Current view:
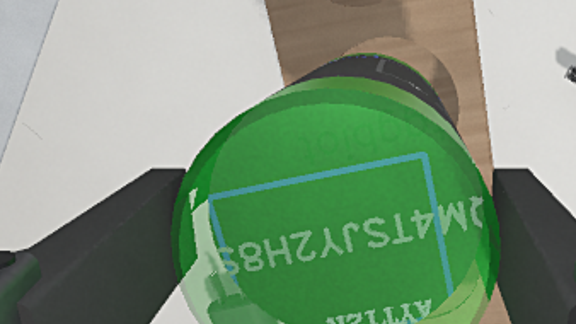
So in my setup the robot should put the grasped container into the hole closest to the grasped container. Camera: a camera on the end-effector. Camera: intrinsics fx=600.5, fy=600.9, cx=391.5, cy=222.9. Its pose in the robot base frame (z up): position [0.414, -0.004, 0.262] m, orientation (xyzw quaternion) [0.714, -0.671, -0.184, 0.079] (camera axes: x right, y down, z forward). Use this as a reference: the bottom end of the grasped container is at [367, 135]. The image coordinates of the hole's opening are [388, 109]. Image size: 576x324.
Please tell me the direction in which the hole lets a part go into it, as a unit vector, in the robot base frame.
[0.00, 0.00, -1.00]

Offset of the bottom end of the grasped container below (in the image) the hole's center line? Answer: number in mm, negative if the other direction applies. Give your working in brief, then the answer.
Leading end at [367, 135], hole at [388, 109]
Gap along the axis ≈ 38.0 mm
Pushed straight in, it lands at [386, 113]
Its miss has a component of 3.8 px toward the bottom of the picture
Scale that way ≈ 2.51 px/mm
Offset = 3.8 / 2.51 = 1.5 mm
Answer: +1.5

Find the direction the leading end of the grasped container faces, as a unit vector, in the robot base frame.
[-0.05, 0.15, -0.99]

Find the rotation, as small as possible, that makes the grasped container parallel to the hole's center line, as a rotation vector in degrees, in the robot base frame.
[-8, -3, 0]

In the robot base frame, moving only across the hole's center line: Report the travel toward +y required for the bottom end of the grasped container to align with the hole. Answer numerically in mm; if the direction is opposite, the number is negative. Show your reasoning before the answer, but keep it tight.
Move to the right ≈ 1.1 mm, along [0.03, -1.00, 0.00]
Move toward the bottom of the picture ≈ -1.5 mm, along [-1.00, -0.03, 0.00]
y: 1.1 × -1.0 + -1.5 × -0.03 = -1.1 mm
Answer: -1.1

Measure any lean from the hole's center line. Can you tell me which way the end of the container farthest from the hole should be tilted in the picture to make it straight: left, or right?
Left

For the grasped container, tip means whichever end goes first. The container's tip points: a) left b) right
a

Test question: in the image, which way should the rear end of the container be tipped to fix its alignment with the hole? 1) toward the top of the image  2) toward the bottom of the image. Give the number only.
2

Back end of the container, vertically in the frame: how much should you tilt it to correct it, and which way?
3°, down

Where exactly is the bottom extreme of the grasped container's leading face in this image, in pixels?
[368, 205]

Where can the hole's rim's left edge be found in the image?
[320, 107]

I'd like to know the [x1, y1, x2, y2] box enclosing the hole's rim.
[321, 36, 458, 177]

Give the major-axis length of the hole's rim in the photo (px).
141 px

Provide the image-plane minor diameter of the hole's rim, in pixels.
136 px

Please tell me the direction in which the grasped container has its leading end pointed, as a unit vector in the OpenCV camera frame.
[0.01, -0.32, 0.95]
